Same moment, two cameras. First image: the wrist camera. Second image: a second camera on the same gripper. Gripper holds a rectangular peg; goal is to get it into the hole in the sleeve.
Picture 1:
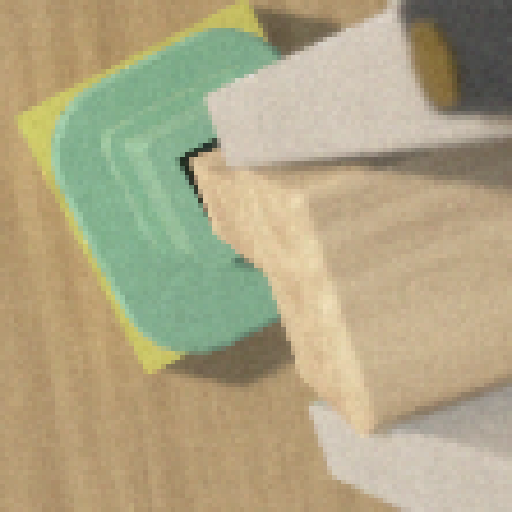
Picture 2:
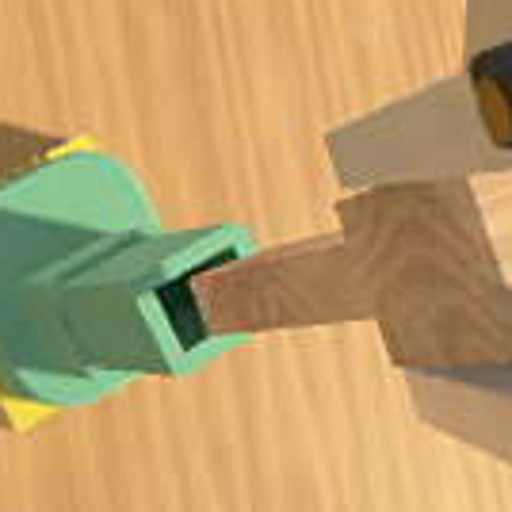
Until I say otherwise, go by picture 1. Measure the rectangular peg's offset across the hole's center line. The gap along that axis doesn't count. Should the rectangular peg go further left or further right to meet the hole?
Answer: right

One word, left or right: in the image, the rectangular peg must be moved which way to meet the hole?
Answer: right

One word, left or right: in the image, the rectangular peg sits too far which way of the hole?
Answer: left

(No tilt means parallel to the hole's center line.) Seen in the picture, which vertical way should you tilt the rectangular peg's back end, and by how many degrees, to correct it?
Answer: Up, 3°

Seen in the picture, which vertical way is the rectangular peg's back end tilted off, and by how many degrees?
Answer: Down, 3°

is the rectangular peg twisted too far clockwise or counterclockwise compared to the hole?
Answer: clockwise
